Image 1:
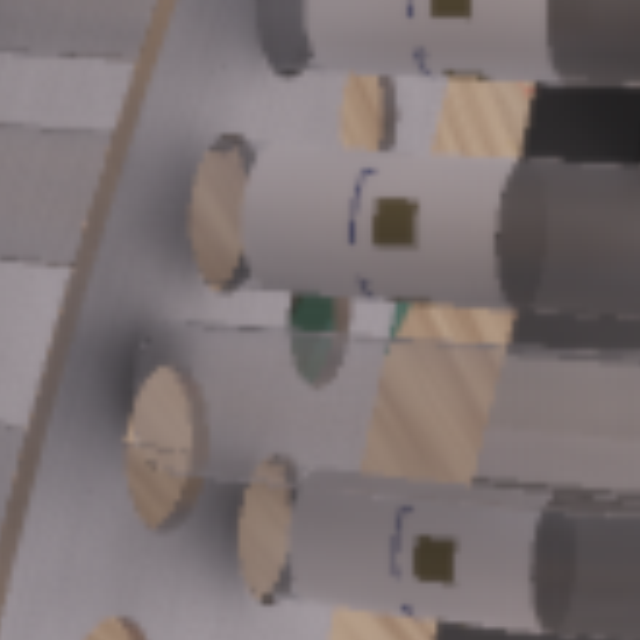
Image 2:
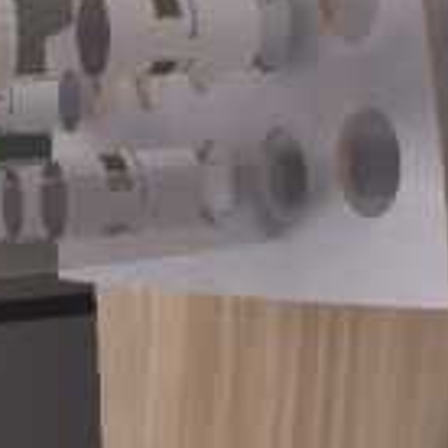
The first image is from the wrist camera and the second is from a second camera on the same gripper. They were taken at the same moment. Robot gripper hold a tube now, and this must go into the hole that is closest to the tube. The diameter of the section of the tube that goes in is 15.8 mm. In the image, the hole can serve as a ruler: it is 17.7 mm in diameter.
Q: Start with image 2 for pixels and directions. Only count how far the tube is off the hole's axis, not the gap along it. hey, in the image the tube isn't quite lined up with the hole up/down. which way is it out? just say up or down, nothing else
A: down
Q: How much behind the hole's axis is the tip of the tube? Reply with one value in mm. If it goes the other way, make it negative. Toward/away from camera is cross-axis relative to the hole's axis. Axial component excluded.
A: 4.5
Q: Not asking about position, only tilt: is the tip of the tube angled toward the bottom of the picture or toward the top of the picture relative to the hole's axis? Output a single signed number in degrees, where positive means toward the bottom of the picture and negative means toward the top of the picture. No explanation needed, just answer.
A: -1
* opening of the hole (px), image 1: [168, 448]
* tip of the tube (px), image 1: [164, 394]
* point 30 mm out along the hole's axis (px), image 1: [428, 481]
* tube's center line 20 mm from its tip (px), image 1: [334, 412]
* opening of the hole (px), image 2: [281, 175]
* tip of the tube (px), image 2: [269, 198]
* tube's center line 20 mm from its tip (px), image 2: [172, 211]
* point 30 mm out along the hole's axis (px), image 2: [132, 191]
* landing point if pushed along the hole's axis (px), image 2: [270, 198]
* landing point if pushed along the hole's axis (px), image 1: [162, 394]
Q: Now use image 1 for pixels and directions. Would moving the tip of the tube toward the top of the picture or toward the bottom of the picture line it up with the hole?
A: down
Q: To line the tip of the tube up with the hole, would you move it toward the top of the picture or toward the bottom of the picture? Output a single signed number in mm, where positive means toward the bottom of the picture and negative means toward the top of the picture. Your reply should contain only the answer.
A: 5.5
